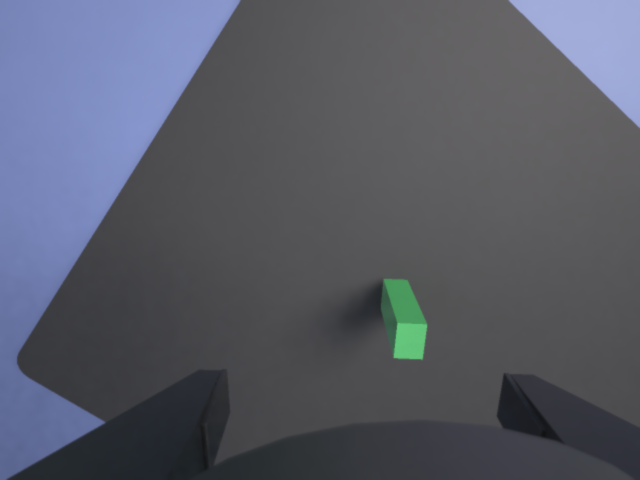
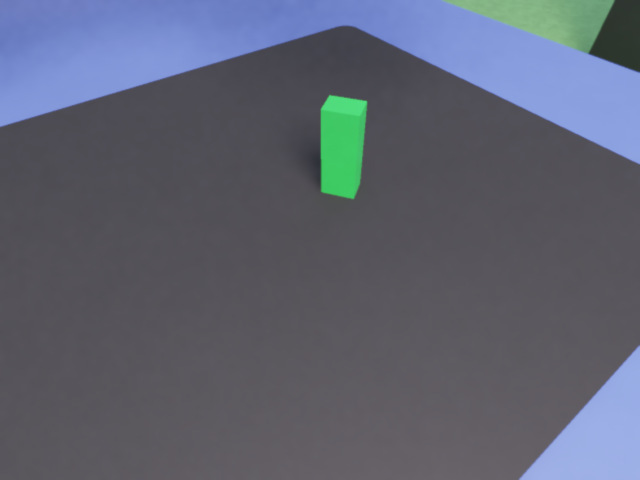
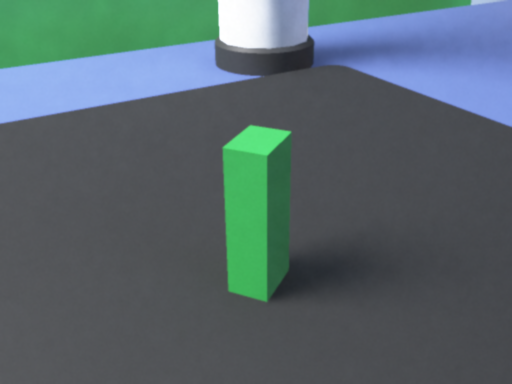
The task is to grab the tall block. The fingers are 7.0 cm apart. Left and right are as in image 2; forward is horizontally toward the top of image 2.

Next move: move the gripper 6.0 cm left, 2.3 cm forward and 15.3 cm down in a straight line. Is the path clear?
No.
